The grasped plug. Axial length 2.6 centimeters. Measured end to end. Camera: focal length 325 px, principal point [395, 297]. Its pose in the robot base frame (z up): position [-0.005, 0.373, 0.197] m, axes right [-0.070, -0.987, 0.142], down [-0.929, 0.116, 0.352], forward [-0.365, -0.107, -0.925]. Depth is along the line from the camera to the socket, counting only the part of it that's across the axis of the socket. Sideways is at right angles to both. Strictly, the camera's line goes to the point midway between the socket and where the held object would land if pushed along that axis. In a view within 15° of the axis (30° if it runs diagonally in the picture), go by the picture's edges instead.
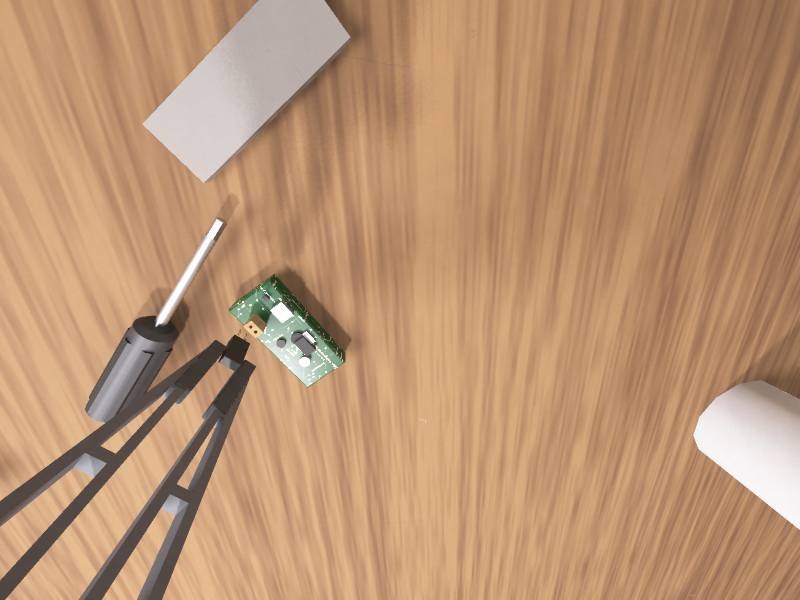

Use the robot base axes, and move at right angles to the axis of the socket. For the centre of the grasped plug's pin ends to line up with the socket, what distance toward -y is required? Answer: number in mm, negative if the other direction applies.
1.7
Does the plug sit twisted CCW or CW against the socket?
It sits twisted 12° CCW.
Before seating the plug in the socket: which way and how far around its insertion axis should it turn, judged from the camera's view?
clockwise 12°
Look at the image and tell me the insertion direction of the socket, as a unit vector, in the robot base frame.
[0.00, 0.00, -1.00]
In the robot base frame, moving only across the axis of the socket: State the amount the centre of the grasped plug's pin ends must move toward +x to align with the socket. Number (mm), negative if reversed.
-2.7
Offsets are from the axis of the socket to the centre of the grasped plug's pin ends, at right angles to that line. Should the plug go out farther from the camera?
Yes
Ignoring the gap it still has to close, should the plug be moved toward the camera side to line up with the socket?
No
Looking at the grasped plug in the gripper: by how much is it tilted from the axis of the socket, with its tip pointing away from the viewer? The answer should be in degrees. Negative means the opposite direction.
-2
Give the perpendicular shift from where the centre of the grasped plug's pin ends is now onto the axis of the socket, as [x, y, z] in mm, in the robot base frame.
[-2.7, -1.7, 0.0]
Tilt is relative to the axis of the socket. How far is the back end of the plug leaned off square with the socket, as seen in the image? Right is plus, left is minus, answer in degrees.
5°
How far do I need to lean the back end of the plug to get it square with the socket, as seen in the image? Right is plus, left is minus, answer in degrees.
-5°
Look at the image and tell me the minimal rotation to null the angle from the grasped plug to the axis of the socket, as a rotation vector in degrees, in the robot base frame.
[-2, 4, 0]
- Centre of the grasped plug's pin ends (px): [244, 332]
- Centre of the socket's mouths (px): [253, 329]
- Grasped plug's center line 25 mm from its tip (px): [230, 362]
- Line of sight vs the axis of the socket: 30 degrees
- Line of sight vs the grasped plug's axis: 33 degrees
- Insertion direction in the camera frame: [-0.14, -0.35, 0.92]
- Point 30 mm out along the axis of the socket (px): [234, 360]
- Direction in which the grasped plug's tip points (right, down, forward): [-0.19, -0.41, 0.89]
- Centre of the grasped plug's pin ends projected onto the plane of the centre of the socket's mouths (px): [248, 325]
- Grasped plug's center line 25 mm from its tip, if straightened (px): [226, 359]
